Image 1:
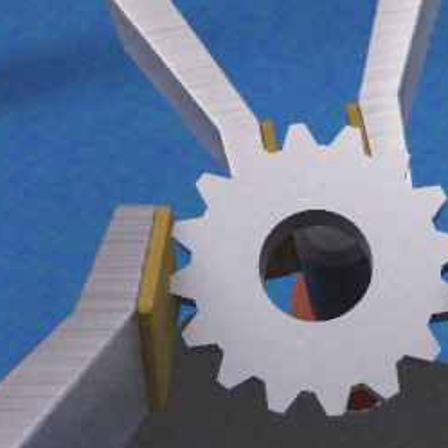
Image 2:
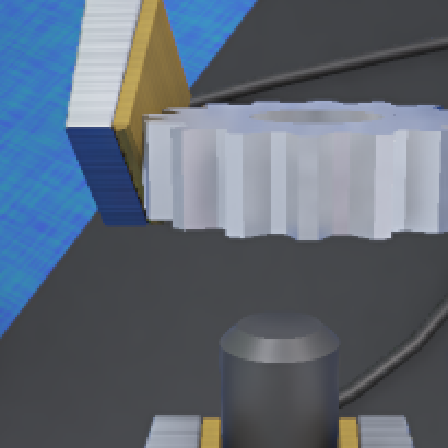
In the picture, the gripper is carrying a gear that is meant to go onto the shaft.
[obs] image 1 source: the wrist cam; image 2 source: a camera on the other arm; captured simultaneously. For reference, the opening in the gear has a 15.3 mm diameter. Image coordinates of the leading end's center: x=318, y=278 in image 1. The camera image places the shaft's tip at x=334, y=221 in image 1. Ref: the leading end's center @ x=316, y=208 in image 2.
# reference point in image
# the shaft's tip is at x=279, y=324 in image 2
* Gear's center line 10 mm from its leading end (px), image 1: x=315, y=265
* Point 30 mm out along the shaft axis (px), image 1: x=325, y=151
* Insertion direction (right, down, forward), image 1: [0.04, 0.33, 0.94]
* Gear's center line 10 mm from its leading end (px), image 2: x=316, y=120
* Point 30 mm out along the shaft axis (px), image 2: x=279, y=48
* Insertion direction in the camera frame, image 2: [0.00, 0.92, 0.38]
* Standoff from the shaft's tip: 10.3 mm
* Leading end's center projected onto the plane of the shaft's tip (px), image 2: x=315, y=293
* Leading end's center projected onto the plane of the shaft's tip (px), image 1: x=321, y=295

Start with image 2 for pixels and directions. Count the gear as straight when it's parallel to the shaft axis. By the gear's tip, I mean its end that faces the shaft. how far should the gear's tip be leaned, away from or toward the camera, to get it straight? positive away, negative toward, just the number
+5°

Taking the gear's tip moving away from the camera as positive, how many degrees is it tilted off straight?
-5°

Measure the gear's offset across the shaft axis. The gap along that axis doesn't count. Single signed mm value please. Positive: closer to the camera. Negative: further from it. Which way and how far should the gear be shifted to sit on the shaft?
11.1

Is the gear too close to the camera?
No.

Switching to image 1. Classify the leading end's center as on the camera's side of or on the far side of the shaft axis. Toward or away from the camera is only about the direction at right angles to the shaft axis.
Camera's side

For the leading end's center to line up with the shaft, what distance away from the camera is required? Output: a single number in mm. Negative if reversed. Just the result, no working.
11.3

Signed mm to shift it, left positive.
-3.6 mm

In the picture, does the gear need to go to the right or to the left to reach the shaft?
It needs to go to the right.
